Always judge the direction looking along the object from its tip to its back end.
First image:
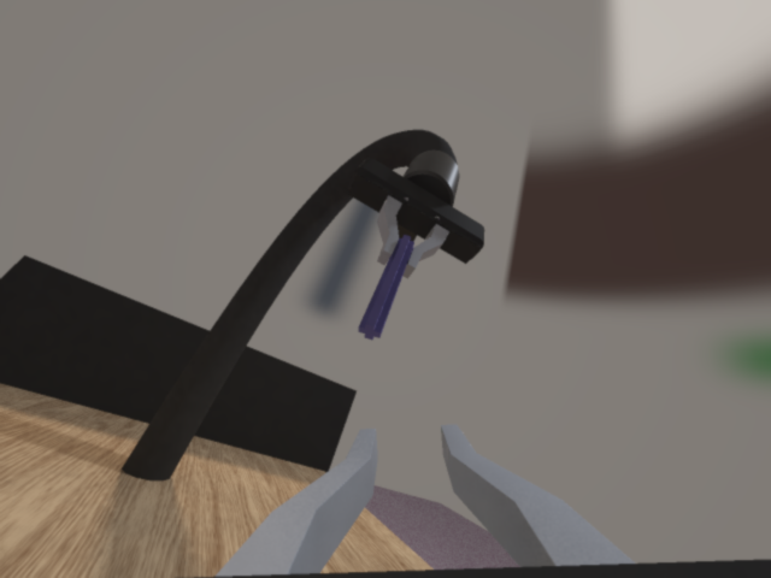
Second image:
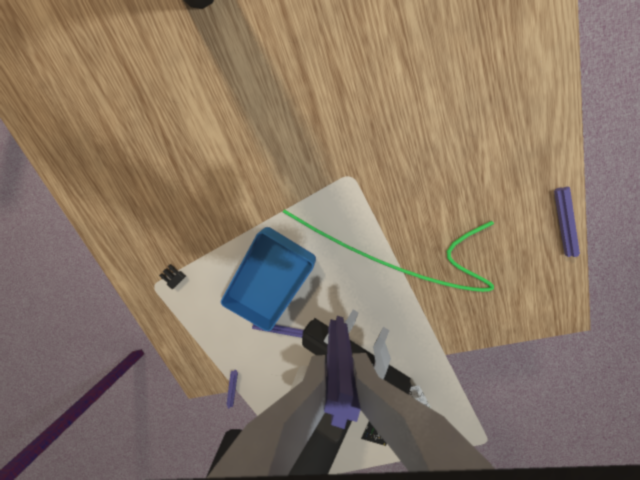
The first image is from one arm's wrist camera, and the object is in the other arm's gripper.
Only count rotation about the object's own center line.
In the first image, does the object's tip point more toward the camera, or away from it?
Toward
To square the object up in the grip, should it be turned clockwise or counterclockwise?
Clockwise
